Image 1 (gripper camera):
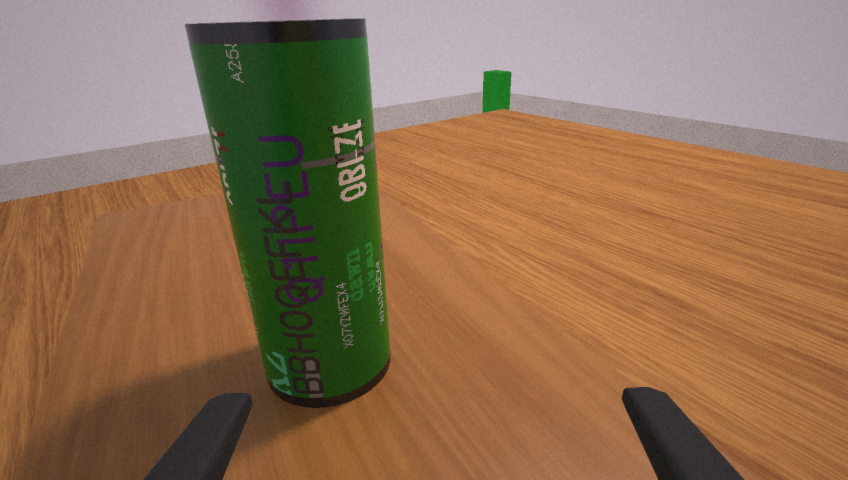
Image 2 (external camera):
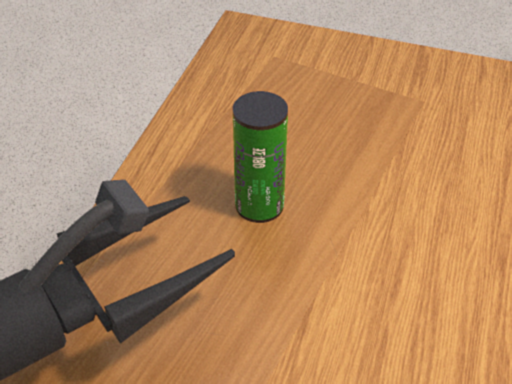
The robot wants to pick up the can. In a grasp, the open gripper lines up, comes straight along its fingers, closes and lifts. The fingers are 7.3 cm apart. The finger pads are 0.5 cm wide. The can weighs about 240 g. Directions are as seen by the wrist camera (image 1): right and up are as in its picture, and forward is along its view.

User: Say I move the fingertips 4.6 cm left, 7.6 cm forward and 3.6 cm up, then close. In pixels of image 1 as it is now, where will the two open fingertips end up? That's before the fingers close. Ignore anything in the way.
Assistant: (204, 228) and (404, 224)

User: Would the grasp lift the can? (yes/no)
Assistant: yes
